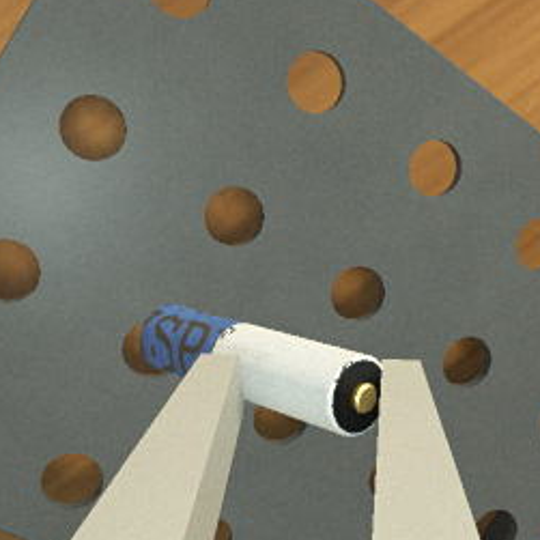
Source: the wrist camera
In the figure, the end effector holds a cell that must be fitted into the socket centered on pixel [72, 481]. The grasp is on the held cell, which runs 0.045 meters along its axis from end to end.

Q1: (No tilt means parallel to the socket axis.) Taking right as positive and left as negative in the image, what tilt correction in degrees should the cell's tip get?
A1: 26°

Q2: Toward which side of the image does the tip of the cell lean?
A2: Left

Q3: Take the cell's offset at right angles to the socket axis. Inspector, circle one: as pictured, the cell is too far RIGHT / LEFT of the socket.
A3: Right

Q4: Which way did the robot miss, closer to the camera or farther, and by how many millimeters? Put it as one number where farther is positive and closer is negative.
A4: -41.0 mm

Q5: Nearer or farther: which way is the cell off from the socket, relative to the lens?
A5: Nearer
